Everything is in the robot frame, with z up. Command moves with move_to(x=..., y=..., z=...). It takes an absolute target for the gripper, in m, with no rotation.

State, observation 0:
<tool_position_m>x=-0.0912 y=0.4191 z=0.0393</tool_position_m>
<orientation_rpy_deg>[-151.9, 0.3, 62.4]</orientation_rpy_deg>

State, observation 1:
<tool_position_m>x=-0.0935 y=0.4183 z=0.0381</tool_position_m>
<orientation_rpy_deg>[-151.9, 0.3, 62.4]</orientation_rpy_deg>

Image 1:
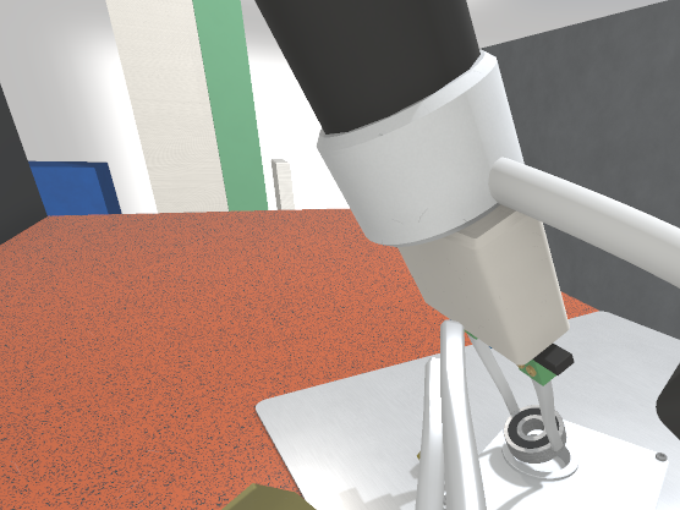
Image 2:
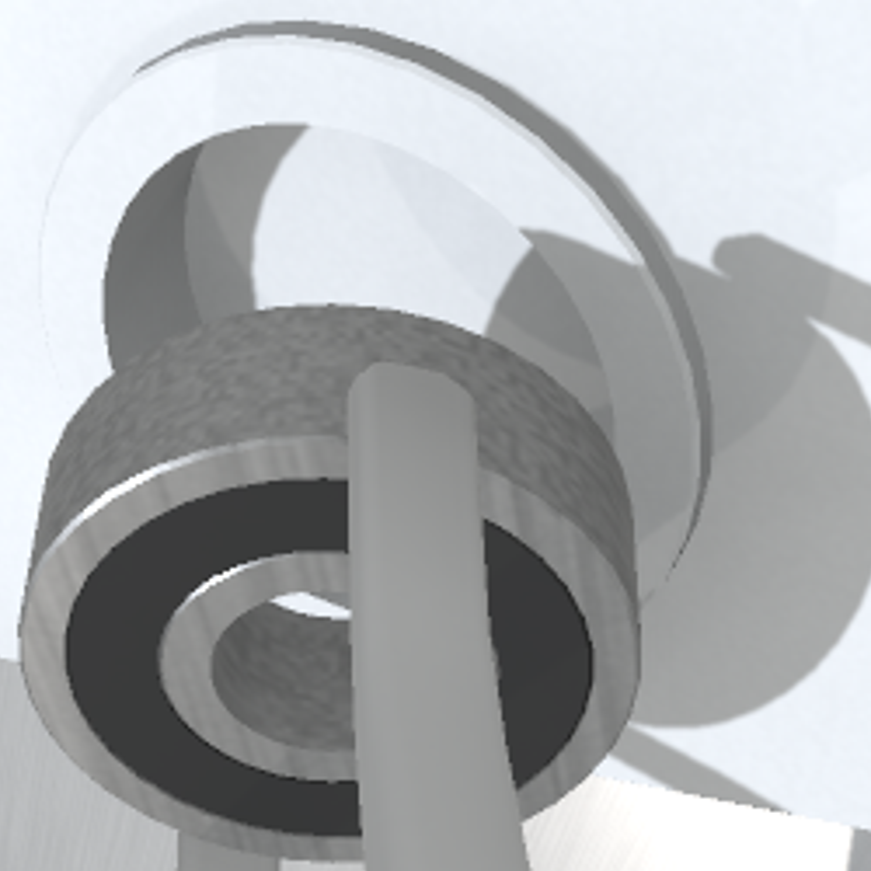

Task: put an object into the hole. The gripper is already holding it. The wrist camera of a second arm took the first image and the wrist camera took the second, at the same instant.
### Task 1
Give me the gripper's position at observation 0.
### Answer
x=-0.0912 y=0.4191 z=0.0393
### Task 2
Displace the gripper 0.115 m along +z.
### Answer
move_to(x=-0.0935, y=0.4183, z=0.1531)
